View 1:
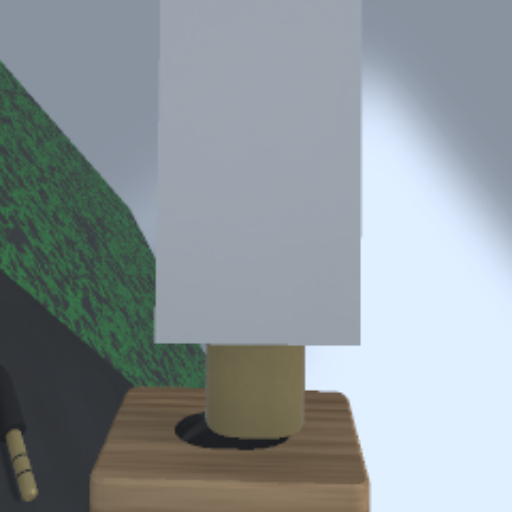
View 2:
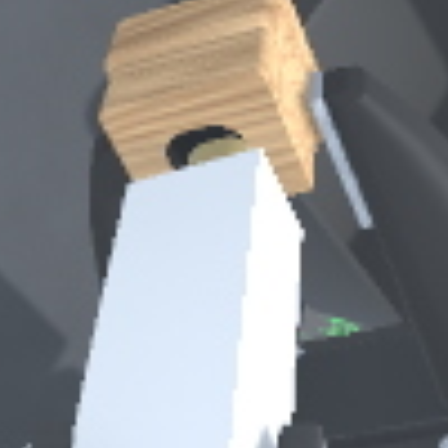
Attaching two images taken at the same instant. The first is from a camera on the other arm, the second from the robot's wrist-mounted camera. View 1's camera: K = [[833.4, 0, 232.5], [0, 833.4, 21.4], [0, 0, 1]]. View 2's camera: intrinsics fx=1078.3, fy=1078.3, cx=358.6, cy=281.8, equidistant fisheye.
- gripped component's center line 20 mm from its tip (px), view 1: [256, 226]
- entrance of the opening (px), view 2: [207, 153]
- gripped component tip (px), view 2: [222, 158]
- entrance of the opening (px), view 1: [233, 429]
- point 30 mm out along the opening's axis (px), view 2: [182, 305]
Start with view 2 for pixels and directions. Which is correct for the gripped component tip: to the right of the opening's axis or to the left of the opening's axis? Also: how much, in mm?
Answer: 2.4 mm right
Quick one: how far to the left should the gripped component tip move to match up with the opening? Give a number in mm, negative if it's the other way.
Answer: 2.4
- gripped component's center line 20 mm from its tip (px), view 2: [208, 256]
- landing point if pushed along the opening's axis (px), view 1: [254, 433]
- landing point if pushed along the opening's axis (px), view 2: [223, 154]
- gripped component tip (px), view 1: [254, 423]
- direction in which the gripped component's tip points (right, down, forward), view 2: [0.00, -0.72, 0.69]
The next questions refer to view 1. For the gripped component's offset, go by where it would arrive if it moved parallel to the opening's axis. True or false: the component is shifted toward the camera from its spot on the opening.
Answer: True
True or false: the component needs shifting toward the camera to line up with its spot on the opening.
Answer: False
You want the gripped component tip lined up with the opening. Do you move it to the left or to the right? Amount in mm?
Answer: 2.2 mm left
